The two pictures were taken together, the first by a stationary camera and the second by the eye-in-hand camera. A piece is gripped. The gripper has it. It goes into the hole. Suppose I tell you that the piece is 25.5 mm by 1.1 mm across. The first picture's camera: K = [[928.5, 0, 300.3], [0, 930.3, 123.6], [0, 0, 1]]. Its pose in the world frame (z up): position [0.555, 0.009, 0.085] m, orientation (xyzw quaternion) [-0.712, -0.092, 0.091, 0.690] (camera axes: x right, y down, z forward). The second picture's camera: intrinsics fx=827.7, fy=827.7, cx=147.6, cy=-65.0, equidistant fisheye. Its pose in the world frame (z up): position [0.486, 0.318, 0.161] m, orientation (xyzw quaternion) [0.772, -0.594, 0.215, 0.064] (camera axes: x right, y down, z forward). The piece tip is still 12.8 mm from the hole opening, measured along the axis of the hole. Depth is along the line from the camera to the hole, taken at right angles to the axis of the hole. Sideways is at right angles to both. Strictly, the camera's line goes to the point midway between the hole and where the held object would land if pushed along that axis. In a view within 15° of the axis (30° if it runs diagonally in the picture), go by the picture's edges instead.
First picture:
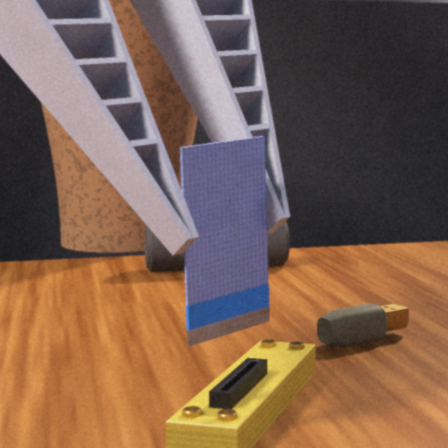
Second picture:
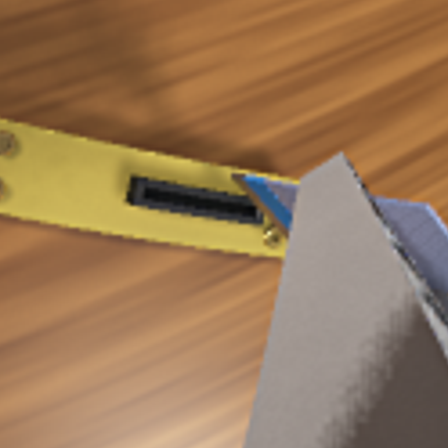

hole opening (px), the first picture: [239, 374]
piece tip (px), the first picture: [229, 332]
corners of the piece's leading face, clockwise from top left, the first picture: [187, 345], [267, 320], [269, 321], [189, 346]
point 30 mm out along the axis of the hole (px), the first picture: [239, 258]
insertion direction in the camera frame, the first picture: [0.00, 1.00, 0.03]
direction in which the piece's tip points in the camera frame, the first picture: [0.02, 0.99, 0.12]
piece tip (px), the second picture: [269, 216]
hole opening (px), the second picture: [203, 203]
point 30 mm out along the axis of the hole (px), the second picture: [285, 225]
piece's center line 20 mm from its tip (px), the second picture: [339, 231]
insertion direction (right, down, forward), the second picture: [-0.41, 0.16, 0.90]
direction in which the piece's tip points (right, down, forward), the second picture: [-0.49, 0.13, 0.86]
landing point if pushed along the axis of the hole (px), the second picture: [236, 208]
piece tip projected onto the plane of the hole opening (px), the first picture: [230, 383]
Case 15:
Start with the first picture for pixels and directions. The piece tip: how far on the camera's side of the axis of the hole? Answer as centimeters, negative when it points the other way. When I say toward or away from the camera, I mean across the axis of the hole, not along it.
0.8
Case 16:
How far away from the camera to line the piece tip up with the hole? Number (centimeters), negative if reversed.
0.8
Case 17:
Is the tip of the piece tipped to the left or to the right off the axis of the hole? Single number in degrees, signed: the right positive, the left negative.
1
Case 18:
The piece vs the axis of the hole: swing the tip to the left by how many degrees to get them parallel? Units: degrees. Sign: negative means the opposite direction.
1
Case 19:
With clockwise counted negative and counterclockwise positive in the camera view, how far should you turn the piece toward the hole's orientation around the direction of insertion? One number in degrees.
+32°
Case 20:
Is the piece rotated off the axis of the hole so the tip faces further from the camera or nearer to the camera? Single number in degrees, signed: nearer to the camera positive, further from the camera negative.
-5
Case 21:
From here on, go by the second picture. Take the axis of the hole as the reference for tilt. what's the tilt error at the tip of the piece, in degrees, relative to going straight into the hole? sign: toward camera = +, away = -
+5°
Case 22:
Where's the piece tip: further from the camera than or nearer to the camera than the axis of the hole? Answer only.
further
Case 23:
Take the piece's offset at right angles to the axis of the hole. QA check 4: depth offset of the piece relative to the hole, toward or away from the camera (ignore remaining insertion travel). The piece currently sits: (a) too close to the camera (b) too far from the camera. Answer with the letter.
b
